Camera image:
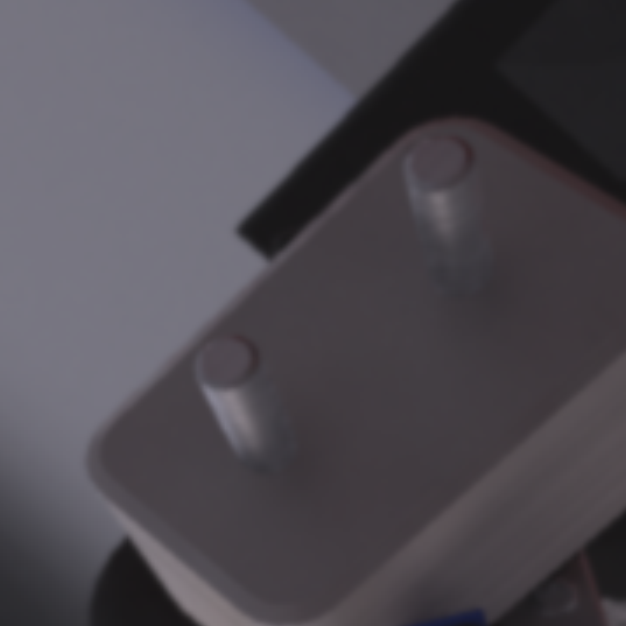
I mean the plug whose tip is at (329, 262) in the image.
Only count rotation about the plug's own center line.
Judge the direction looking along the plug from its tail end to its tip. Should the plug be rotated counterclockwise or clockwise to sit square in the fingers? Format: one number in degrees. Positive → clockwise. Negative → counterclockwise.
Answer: -30

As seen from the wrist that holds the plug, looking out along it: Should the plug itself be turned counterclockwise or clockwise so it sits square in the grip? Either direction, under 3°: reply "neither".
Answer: Counterclockwise

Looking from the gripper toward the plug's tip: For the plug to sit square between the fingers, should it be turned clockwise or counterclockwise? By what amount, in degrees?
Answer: 30° counterclockwise
